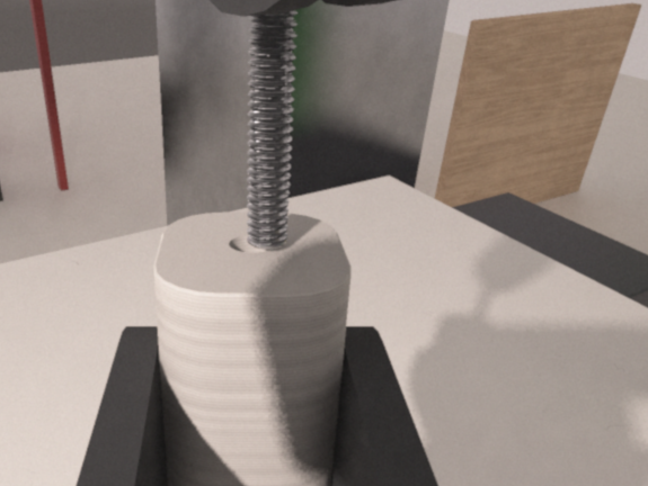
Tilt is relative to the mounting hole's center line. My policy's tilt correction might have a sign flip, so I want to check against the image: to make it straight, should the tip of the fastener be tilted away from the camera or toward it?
The tip should be tilted toward the camera.
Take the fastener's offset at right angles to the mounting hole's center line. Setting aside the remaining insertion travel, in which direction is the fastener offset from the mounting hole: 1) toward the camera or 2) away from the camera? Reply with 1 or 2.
1
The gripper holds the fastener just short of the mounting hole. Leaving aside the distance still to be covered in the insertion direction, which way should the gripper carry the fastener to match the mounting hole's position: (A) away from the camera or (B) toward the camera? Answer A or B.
A
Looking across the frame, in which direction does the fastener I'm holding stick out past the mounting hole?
To the right.
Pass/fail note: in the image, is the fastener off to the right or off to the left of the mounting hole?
Off to the right
